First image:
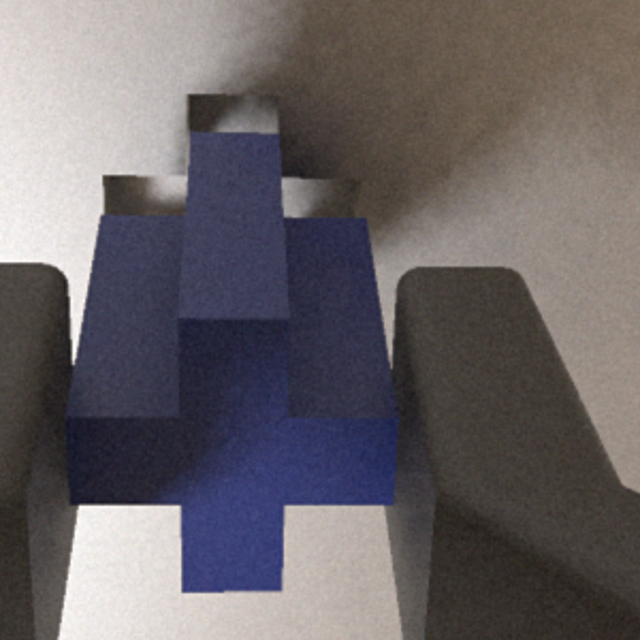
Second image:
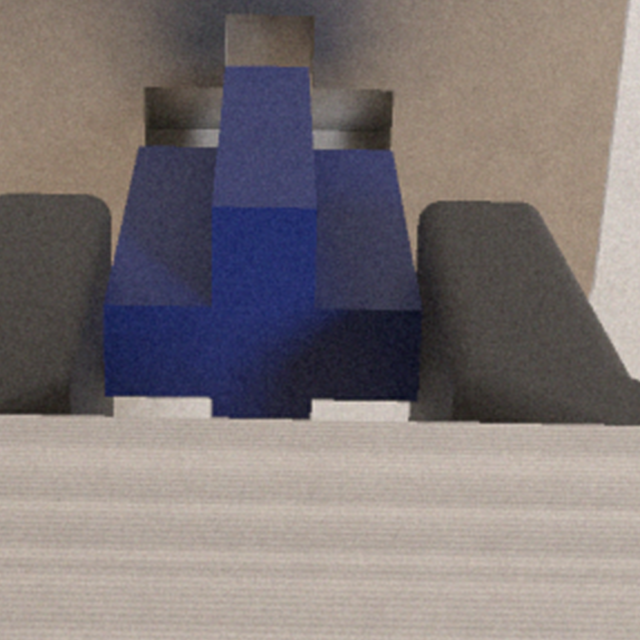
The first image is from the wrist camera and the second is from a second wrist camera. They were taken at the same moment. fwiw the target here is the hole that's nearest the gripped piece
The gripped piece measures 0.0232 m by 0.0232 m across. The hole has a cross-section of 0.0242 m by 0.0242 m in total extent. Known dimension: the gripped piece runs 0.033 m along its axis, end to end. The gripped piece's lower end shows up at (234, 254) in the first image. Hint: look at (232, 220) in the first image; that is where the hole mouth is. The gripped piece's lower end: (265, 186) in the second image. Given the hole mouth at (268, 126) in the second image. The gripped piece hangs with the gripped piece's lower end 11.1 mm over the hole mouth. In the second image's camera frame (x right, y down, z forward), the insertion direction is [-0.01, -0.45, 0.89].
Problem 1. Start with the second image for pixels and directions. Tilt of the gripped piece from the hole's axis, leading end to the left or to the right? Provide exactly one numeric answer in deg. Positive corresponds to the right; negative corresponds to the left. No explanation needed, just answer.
1
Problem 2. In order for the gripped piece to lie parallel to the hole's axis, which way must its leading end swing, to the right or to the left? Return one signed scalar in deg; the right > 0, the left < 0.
-1
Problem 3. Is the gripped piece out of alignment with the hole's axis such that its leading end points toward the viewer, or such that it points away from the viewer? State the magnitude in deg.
9° away
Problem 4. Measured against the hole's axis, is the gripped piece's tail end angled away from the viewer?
no
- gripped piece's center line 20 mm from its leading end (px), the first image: (233, 369)
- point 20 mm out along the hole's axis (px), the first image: (227, 287)
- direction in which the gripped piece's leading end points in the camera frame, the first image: [-0.07, -0.49, 0.87]
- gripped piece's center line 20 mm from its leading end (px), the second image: (263, 278)
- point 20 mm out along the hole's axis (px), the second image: (270, 238)
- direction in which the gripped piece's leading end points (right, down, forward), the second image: [0.01, -0.30, 0.95]
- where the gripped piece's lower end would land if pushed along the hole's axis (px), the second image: (264, 127)
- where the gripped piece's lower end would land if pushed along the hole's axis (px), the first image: (236, 220)
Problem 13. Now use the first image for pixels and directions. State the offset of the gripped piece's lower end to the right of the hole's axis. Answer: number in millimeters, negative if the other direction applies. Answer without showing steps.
0.4
